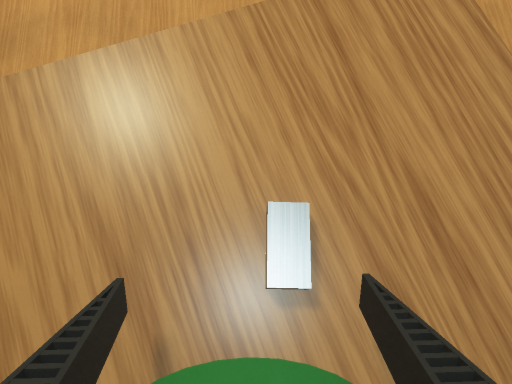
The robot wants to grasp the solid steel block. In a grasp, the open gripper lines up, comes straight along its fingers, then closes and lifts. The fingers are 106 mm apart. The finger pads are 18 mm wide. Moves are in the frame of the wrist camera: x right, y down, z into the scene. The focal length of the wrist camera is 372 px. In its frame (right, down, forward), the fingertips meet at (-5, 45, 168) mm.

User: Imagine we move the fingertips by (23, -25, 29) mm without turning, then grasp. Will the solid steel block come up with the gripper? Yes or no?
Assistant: Yes
